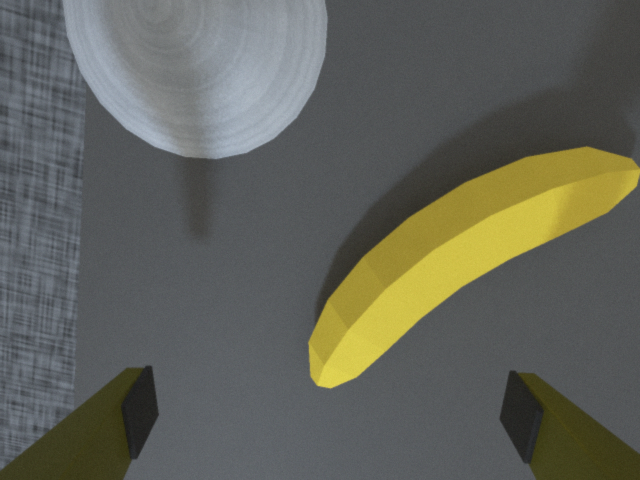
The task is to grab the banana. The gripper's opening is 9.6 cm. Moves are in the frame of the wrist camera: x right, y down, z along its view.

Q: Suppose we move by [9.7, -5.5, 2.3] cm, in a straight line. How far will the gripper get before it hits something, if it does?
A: About 6.1 cm

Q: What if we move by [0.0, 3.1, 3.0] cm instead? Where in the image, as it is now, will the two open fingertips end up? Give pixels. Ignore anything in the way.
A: [191, 446] and [464, 449]

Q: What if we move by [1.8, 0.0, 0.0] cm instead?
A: [220, 390] and [566, 394]

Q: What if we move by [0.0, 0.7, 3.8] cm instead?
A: [197, 371] and [457, 375]
